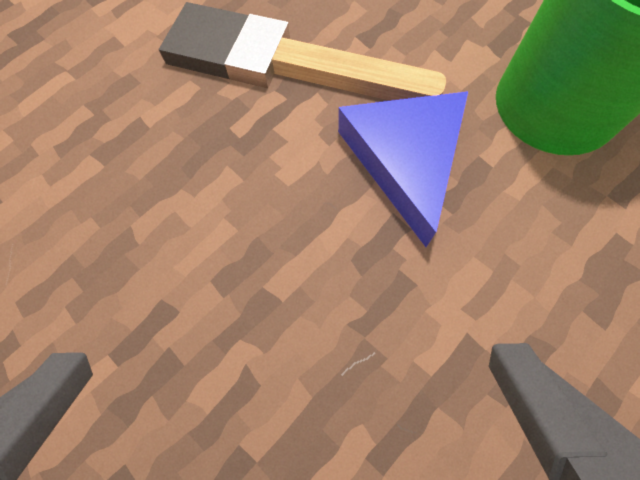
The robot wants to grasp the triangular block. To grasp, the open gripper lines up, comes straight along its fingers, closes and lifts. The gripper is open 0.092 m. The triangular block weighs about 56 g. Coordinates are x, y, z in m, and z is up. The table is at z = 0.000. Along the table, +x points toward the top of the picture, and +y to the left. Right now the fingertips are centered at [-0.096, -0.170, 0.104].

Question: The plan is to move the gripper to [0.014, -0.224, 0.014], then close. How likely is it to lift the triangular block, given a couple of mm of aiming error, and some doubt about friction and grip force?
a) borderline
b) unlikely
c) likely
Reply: c
